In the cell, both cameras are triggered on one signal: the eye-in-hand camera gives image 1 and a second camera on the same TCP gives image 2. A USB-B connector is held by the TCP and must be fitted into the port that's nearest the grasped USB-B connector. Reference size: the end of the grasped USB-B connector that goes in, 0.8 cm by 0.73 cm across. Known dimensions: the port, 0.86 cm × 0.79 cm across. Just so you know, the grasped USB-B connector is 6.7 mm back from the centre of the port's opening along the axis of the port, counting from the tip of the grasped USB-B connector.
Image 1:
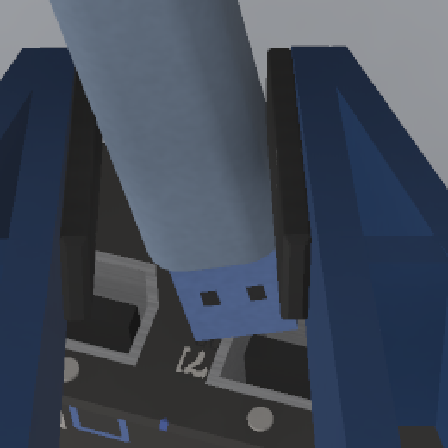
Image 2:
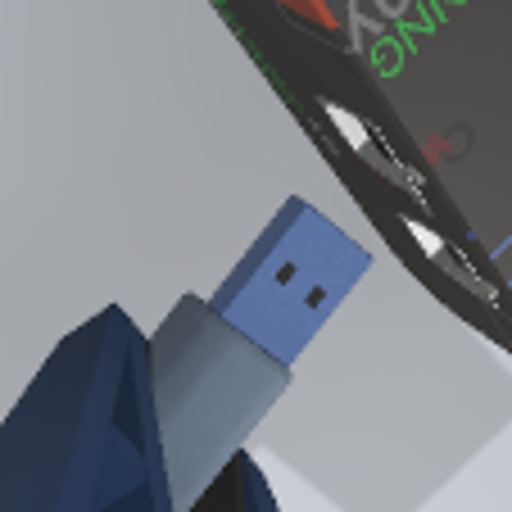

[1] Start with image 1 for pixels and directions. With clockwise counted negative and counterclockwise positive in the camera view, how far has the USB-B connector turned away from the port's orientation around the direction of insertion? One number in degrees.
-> +19°

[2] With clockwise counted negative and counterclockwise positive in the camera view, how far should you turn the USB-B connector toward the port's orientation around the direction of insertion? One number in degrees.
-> -19°

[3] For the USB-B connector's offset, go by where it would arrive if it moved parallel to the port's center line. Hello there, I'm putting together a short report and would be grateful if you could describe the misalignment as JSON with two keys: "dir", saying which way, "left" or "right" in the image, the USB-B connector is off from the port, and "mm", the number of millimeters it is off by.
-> {"dir": "left", "mm": 2.7}

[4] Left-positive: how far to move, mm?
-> -2.7 mm

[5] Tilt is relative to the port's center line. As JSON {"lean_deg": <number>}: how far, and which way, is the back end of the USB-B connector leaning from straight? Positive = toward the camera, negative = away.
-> {"lean_deg": -3}

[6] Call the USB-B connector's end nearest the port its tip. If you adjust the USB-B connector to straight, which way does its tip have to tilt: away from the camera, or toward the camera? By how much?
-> Away from the camera, 3 degrees

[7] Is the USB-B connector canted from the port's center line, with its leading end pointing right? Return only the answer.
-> yes

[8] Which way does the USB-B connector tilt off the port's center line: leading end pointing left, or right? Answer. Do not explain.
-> right

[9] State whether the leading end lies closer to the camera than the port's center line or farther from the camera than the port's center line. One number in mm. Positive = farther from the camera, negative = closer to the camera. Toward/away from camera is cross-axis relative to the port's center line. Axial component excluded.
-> 0.8
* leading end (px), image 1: [246, 298]
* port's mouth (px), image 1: [285, 348]
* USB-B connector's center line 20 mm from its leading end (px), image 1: [193, 137]
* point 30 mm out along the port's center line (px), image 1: [269, 119]
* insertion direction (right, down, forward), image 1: [0.09, 0.59, 0.80]
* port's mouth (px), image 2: [367, 144]
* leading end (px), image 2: [327, 222]
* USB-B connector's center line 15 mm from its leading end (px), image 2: [219, 359]
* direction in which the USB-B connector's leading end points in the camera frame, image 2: [0.61, -0.78, -0.15]
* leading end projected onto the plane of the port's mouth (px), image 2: [382, 165]
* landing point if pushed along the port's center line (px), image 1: [250, 342]

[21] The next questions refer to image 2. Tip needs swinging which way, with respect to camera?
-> Away from the camera.

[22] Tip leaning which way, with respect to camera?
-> Toward the camera.
